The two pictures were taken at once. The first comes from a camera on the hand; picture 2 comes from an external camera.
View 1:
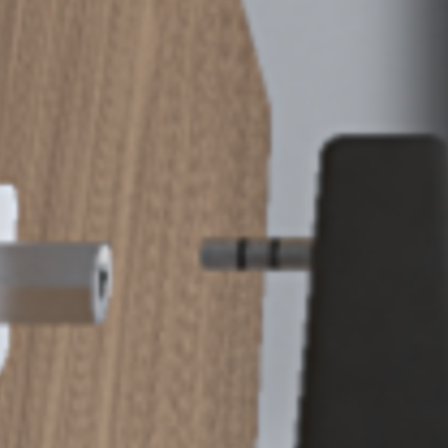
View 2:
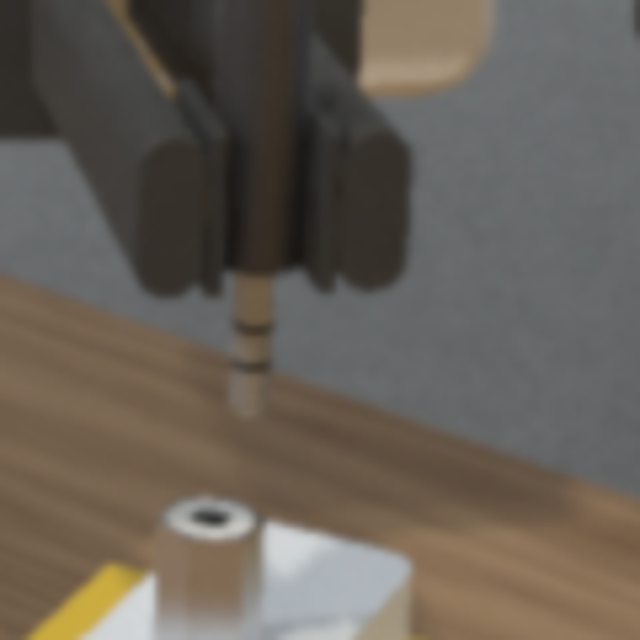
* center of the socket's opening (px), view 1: [102, 281]
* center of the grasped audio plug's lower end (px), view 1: [200, 254]
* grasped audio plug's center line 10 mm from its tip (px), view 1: [291, 254]
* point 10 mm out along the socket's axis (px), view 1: [193, 281]
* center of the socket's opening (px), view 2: [211, 518]
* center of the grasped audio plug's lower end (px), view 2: [249, 410]
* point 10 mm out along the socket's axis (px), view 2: [214, 414]
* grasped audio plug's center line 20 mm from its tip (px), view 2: [258, 194]
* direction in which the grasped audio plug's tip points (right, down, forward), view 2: [0.00, 0.97, 0.25]
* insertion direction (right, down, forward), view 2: [0.00, 0.97, 0.25]
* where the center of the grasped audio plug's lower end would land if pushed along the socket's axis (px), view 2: [245, 522]
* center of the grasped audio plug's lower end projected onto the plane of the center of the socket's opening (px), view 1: [101, 254]

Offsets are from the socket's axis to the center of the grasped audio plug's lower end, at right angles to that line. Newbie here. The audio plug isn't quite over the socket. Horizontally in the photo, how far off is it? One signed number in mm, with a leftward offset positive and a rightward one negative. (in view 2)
-3.0 mm

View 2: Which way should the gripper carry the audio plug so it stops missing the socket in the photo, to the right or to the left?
It should carry it to the left.
